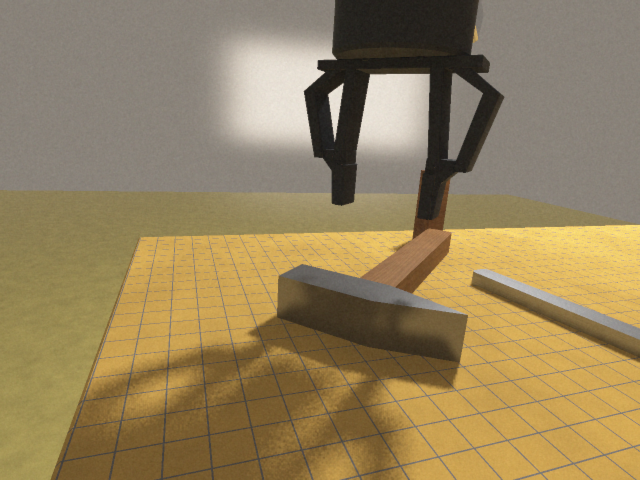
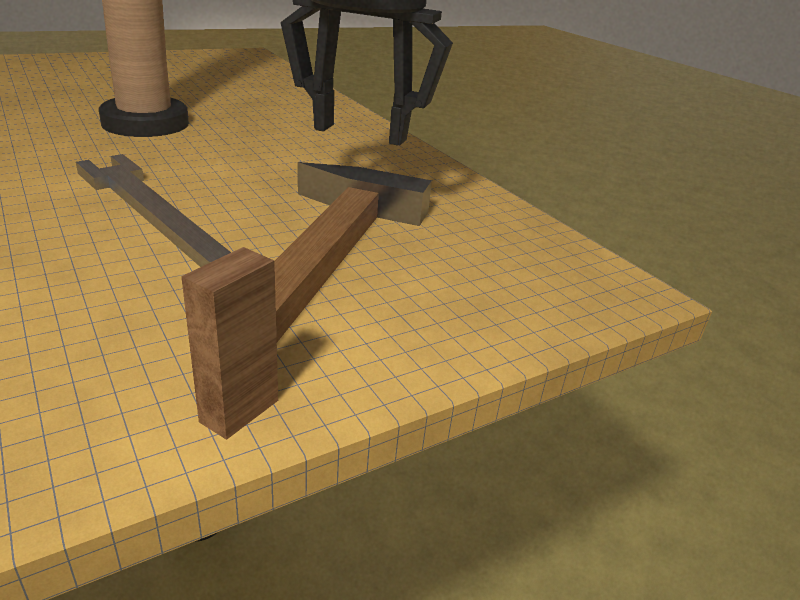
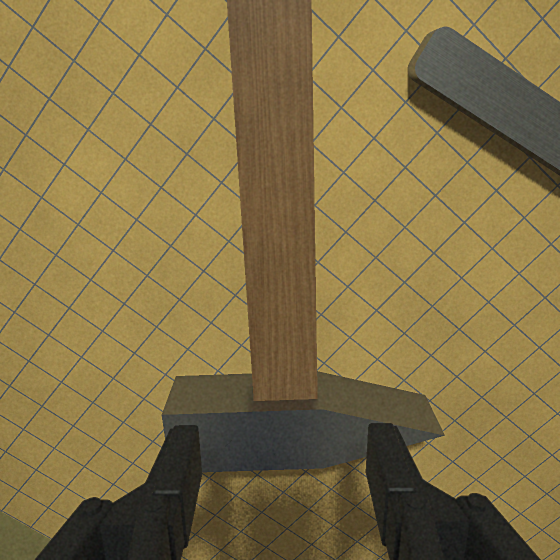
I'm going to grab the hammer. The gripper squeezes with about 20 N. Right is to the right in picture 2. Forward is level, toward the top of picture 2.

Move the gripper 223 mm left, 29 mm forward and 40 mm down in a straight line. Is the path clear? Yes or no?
Yes
